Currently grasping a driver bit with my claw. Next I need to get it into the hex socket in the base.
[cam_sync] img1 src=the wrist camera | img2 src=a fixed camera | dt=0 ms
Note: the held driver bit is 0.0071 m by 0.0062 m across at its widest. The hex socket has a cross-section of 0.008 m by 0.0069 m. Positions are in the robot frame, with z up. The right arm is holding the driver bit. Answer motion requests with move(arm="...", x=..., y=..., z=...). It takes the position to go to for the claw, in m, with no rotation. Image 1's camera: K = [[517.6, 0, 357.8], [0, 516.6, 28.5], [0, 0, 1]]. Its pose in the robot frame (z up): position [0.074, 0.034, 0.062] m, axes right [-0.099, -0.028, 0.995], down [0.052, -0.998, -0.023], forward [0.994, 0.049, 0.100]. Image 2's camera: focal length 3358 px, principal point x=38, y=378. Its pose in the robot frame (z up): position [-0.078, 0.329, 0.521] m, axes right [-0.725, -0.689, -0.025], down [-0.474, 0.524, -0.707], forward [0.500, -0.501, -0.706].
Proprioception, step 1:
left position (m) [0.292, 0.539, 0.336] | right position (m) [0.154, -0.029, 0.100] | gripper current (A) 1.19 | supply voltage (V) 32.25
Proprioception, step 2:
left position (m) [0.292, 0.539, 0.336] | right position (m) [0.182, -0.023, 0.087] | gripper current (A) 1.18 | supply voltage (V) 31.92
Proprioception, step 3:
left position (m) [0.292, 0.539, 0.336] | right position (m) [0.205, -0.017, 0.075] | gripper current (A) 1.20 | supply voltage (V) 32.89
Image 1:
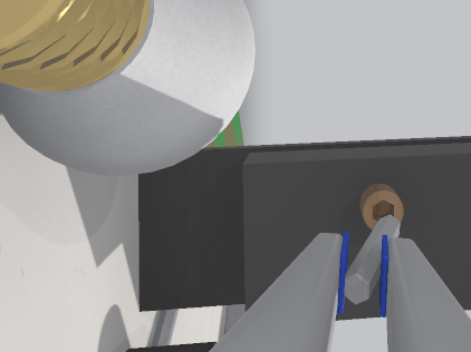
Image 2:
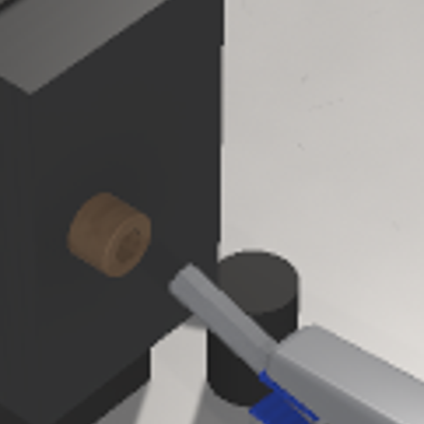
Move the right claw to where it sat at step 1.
move(arm="right", x=0.154, y=-0.029, z=0.100)

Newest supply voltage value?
32.89 V
